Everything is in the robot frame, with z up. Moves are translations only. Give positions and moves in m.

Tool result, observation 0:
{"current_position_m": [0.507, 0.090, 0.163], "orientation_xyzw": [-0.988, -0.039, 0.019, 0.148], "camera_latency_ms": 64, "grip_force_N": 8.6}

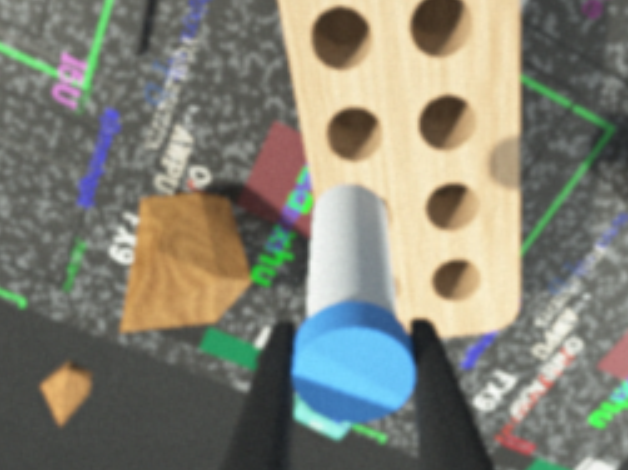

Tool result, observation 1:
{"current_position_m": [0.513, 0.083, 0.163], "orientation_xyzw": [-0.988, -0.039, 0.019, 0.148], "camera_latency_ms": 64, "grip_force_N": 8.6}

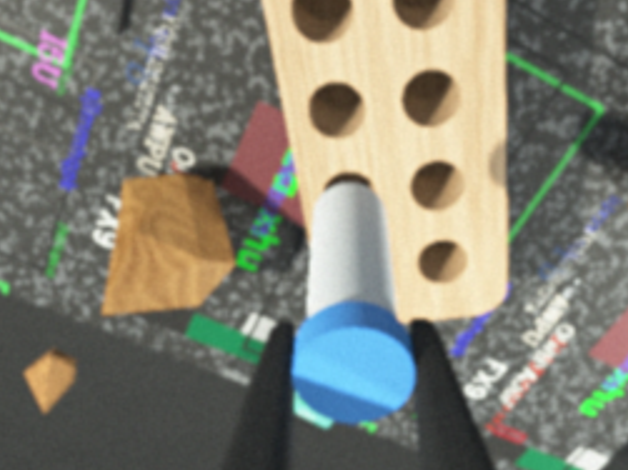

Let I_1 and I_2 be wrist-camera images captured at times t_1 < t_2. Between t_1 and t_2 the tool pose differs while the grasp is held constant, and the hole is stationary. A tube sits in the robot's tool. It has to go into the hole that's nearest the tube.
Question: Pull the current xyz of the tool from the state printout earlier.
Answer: [0.513, 0.083, 0.163]
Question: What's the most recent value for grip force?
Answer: 8.6 N
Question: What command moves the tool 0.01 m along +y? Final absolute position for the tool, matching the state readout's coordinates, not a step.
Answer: [0.513, 0.093, 0.163]
